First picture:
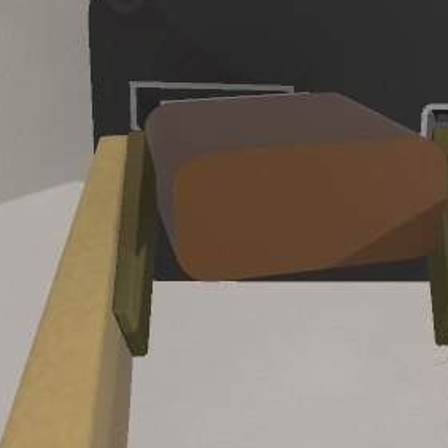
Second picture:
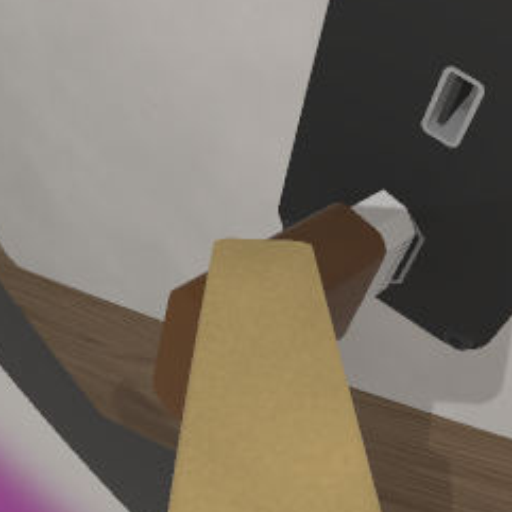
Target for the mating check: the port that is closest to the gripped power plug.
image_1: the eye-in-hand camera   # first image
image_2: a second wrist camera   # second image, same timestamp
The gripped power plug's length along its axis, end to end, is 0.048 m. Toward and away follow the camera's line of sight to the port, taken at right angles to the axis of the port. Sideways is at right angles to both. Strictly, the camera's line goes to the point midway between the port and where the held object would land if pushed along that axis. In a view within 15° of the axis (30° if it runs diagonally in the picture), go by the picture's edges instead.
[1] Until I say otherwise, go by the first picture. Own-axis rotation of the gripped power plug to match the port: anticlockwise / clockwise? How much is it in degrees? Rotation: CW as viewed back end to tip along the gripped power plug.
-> clockwise, 2°

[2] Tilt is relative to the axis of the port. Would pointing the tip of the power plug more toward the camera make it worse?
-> No

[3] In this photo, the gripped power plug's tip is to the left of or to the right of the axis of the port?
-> right
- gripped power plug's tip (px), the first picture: (237, 127)
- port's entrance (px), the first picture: (212, 120)
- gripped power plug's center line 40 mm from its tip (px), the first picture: (298, 189)
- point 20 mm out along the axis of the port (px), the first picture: (201, 176)
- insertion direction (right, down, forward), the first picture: [-0.10, -0.35, 0.93]
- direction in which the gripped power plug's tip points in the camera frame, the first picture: [-0.32, -0.14, 0.94]
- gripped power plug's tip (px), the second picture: (382, 245)
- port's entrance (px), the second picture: (387, 246)
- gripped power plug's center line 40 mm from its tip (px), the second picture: (228, 343)
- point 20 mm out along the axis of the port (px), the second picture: (332, 316)
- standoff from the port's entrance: 3.3 mm
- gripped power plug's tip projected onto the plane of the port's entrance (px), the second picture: (391, 234)
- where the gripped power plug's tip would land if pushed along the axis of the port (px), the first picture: (238, 119)

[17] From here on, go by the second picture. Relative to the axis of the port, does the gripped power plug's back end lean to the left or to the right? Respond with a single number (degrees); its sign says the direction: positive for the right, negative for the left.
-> -13

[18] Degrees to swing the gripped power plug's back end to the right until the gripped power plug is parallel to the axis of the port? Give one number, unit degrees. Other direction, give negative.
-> 13
